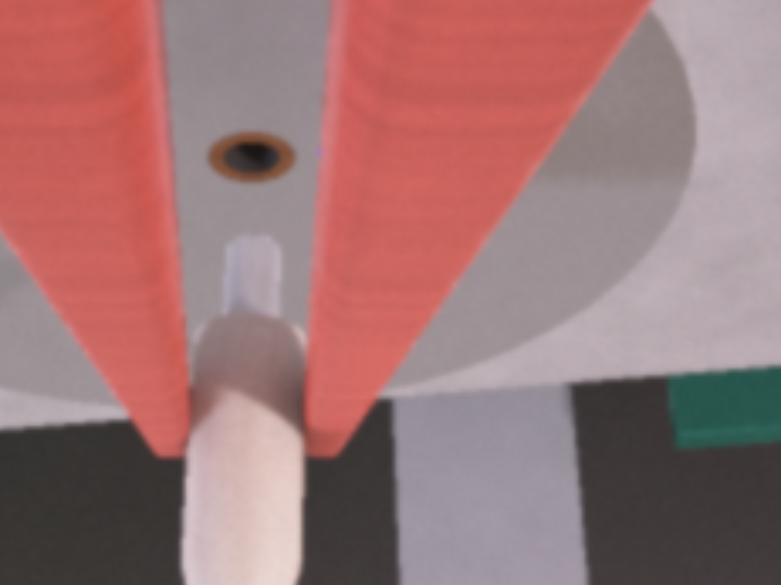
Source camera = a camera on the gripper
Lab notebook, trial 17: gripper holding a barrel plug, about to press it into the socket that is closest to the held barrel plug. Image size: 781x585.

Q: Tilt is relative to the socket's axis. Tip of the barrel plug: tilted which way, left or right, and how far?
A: 2° to the right
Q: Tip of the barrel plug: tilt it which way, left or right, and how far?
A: 2° to the left
